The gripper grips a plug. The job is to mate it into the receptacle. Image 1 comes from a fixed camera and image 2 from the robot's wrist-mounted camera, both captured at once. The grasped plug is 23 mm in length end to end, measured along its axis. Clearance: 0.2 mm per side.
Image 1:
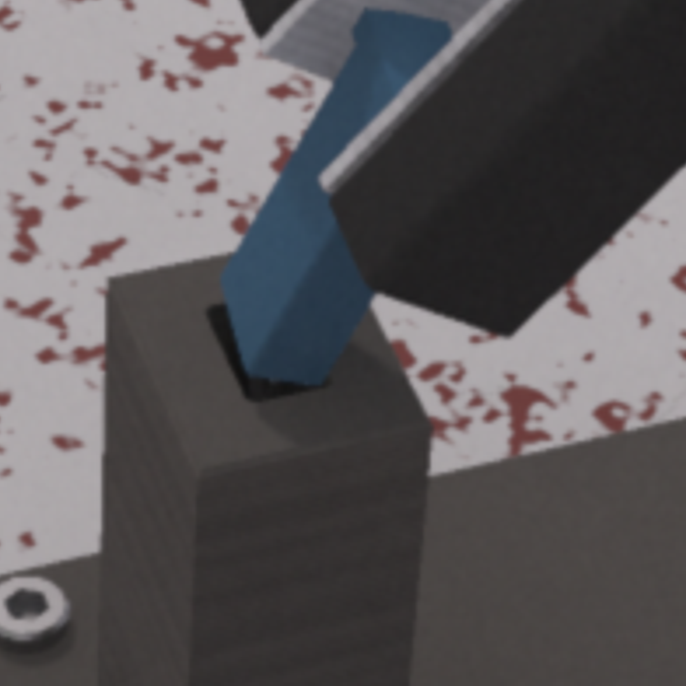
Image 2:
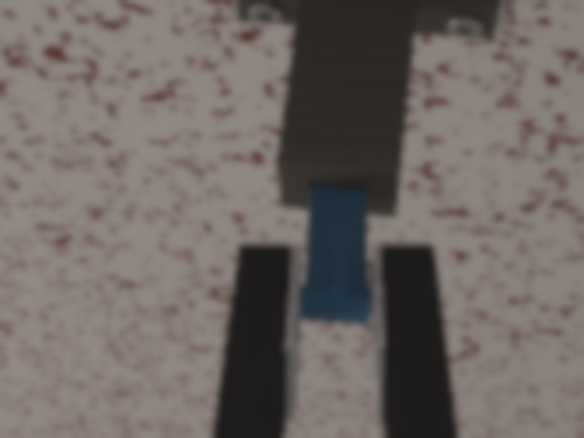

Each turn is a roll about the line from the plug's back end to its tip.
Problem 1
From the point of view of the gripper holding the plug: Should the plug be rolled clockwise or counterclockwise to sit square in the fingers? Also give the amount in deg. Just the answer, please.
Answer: Counterclockwise, 7 deg

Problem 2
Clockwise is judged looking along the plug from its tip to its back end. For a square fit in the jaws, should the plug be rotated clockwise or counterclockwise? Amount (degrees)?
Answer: Clockwise, 7 deg

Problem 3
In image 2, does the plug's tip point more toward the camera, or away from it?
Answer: Away
